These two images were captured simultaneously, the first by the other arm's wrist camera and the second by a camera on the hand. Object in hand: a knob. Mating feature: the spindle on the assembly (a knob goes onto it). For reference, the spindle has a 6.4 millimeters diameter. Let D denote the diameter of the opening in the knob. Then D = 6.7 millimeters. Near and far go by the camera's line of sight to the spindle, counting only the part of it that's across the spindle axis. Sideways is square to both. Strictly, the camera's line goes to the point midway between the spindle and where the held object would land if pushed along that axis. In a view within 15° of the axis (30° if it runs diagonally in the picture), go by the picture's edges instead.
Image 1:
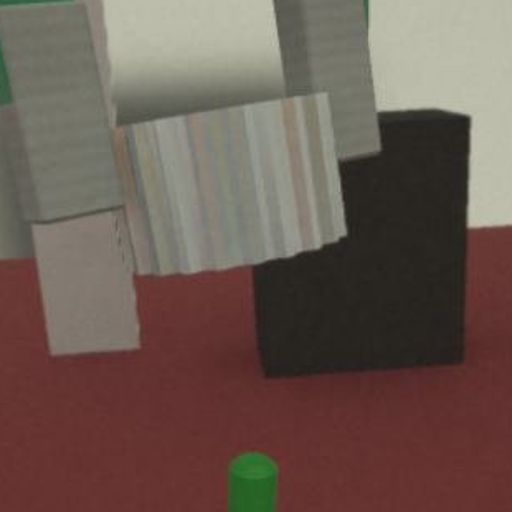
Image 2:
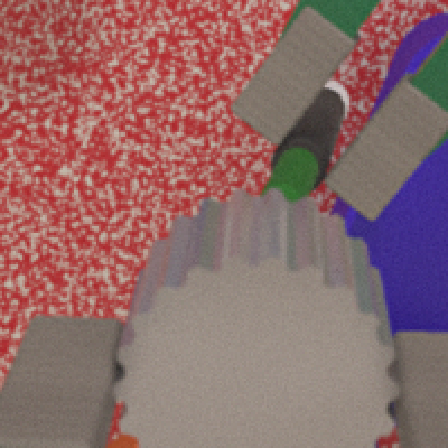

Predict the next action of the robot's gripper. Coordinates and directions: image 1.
Swing the knob's back end 11 deg right and 4 deg closer to the camera, pivoting on its leading end. Shift the knob 3 mm right and 3 mm closer to the camera. Then slide it straight on.
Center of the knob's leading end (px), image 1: (235, 248)
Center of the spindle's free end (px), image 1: (253, 459)
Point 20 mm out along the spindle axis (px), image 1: (257, 313)
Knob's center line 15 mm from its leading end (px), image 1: (213, 122)
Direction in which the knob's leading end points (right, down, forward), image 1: [0.16, 0.95, 0.28]
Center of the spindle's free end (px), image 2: (279, 209)
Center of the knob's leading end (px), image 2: (259, 306)
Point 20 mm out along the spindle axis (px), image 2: (261, 250)
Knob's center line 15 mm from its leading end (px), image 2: (256, 383)
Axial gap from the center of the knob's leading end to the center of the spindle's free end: 27 mm
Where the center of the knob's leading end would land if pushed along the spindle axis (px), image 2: (284, 239)
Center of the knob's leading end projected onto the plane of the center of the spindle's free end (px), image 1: (231, 449)

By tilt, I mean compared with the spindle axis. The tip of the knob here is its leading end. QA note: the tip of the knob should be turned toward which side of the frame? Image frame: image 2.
Right
